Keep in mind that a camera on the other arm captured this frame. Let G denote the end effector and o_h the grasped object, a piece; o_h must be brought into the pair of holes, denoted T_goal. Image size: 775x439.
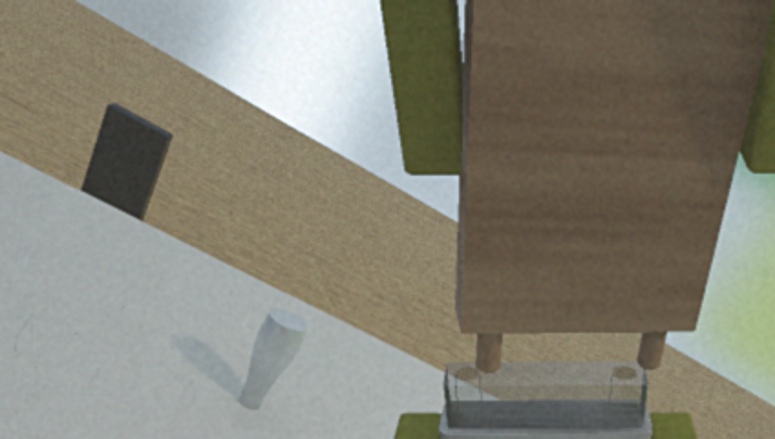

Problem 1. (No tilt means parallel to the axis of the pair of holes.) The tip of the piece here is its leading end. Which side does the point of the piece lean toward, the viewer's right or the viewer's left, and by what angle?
The viewer's left, 5.7°

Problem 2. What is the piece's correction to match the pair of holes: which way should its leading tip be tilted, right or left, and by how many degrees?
Right, 5.7 degrees

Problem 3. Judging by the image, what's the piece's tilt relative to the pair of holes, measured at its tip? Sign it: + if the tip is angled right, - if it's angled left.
-5.7°

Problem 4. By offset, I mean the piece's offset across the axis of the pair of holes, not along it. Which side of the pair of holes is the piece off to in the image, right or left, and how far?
Right, 4.4 mm

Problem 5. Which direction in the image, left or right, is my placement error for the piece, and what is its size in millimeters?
Right, 4.4 mm

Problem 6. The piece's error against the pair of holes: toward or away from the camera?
Toward

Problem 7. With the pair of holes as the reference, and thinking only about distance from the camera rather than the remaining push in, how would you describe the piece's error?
Closer to the camera than the target

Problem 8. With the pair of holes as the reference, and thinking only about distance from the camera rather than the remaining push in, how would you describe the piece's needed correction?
Further from the camera

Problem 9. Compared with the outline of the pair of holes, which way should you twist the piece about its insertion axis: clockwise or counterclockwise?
Twist it clockwise.

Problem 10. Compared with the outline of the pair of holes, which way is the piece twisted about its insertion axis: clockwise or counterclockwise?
It's twisted counterclockwise.

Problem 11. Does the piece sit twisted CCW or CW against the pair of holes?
It sits twisted 11.6° CCW.

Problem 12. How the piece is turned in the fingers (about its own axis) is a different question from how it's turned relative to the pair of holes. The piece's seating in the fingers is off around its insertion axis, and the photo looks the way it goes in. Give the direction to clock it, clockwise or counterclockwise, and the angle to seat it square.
clockwise, 11.7°

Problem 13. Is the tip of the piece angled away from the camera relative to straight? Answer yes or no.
no

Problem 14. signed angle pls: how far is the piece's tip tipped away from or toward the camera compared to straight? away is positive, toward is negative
-2.1°

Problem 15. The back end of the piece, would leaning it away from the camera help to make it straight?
No
